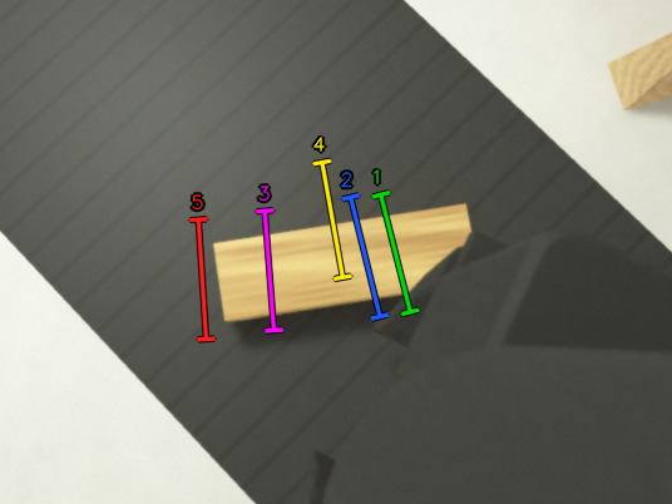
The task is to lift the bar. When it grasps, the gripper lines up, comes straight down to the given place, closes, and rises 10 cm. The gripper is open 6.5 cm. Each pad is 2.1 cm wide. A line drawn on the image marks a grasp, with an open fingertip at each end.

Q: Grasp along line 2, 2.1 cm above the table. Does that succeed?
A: Yes.
